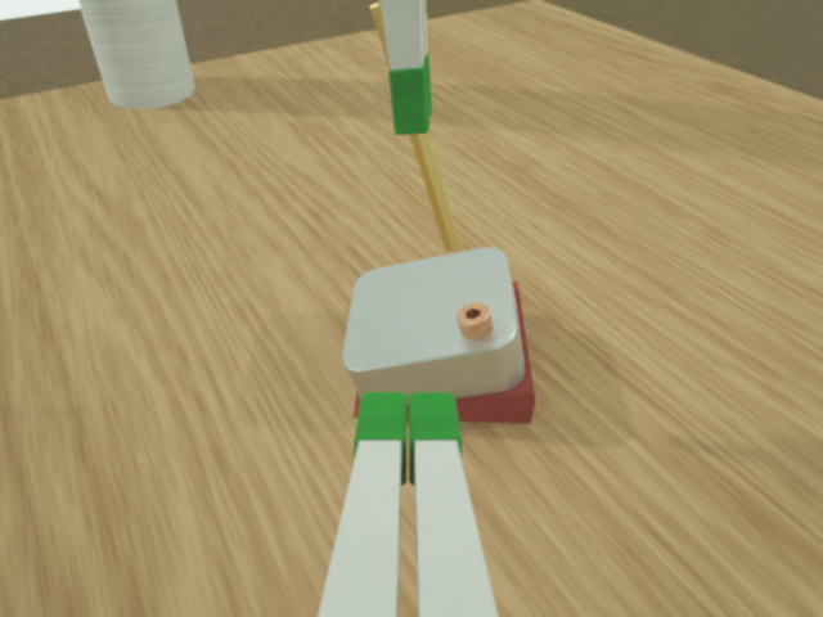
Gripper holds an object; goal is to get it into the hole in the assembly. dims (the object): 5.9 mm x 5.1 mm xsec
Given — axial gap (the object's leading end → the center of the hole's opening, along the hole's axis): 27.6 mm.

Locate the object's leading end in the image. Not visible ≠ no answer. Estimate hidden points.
(453,247)
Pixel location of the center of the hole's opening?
(472,313)
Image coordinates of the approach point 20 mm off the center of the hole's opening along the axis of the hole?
(460,270)
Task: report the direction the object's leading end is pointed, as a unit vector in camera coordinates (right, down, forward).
[0.30, 0.80, 0.52]
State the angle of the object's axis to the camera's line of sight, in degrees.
64°
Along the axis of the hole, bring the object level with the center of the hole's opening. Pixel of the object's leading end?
(469,308)
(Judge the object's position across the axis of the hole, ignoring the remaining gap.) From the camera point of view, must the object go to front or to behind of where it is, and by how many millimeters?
To front, 3.0 mm
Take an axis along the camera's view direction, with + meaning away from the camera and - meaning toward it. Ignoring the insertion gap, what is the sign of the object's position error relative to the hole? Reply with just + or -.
+
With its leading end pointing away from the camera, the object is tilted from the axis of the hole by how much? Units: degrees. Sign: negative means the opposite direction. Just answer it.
-8
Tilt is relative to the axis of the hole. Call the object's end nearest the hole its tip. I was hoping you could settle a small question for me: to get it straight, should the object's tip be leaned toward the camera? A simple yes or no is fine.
No
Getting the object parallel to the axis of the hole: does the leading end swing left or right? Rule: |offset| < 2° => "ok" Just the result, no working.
ok
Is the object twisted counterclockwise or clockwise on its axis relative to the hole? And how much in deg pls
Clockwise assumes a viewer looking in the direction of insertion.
Can't tell exactly from this view: somewhere between 18° clockwise and 11° counterclockwise. A closer look or another angle would help.
